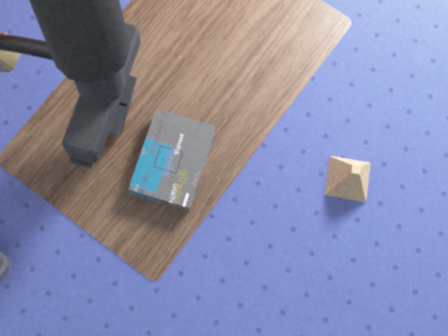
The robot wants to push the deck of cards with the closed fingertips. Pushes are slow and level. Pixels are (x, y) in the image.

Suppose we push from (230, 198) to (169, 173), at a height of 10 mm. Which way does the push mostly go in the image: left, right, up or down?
left

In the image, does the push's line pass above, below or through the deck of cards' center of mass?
Below it

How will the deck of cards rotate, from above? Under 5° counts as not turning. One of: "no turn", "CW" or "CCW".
CW
